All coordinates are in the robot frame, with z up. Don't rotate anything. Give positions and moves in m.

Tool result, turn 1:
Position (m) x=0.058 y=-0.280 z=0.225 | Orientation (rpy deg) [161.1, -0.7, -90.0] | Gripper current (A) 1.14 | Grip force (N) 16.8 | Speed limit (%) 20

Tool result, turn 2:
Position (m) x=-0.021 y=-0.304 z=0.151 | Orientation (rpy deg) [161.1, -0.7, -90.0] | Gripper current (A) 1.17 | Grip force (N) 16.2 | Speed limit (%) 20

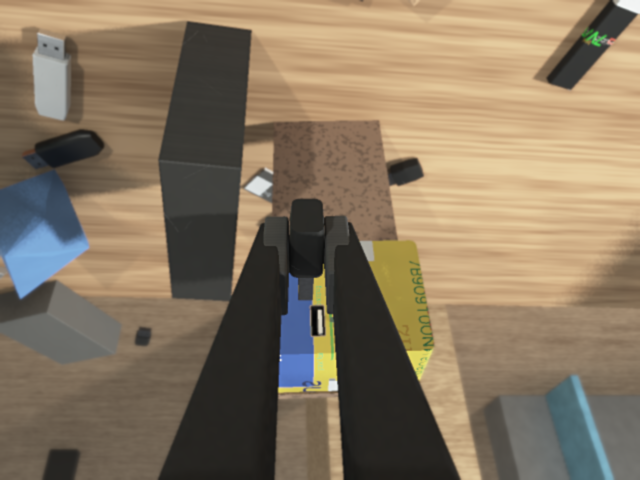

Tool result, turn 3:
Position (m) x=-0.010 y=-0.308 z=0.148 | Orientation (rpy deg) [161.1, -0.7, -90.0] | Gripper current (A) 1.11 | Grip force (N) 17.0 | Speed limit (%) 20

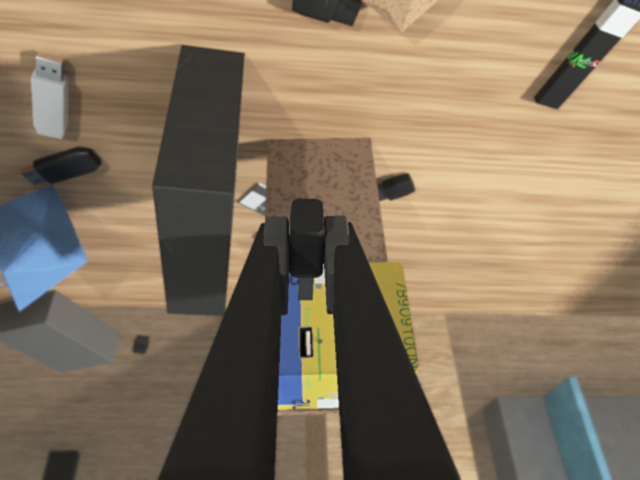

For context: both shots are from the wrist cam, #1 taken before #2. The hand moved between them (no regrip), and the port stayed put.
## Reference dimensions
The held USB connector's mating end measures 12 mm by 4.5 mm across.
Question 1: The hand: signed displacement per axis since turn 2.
x=0.011 y=-0.004 z=-0.003
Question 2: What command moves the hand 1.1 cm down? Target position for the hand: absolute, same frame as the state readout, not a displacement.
x=-0.010 y=-0.308 z=0.137
